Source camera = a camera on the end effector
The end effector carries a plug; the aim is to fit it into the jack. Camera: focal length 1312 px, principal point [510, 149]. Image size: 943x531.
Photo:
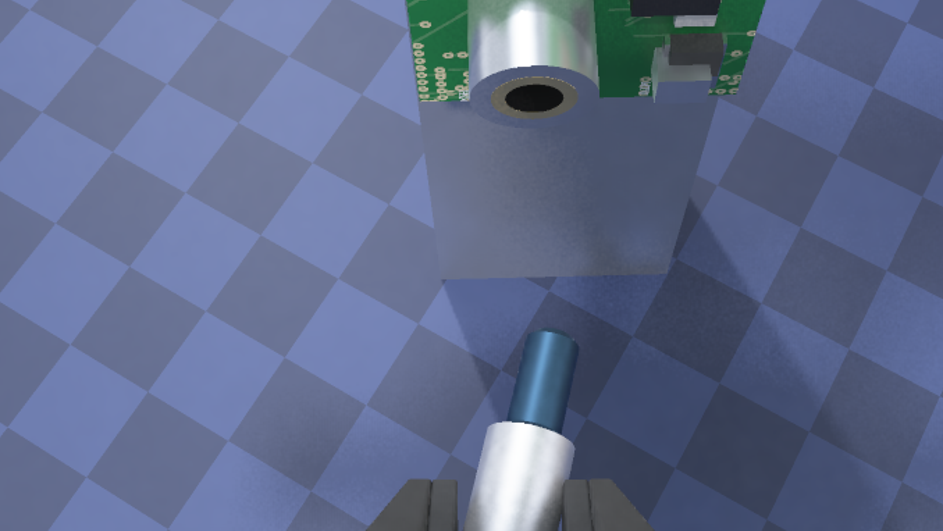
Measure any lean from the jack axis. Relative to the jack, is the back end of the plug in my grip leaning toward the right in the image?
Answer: No
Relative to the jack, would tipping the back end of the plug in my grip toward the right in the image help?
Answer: Yes
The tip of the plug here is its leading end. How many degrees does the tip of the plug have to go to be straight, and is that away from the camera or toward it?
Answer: 5°, toward the camera
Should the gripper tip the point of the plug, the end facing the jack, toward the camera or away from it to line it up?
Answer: Toward the camera
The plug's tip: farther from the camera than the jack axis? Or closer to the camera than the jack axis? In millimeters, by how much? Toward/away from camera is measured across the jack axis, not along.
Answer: 4.1 mm farther
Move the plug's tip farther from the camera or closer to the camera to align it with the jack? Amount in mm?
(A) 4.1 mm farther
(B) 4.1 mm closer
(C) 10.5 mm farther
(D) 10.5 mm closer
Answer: B
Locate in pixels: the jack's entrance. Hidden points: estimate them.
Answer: [534, 98]
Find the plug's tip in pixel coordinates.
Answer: [554, 336]
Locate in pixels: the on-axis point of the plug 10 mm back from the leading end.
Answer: [533, 429]
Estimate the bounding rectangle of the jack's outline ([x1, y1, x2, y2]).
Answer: [505, 83, 563, 112]
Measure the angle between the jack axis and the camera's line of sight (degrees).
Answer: 61
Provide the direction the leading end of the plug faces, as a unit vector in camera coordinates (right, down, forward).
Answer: [0.22, -0.84, 0.50]
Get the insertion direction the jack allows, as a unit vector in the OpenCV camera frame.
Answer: [-0.03, -0.89, 0.45]
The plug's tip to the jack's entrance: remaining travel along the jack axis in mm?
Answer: 25.1 mm
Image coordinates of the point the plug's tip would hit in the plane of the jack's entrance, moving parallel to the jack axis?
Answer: [544, 115]
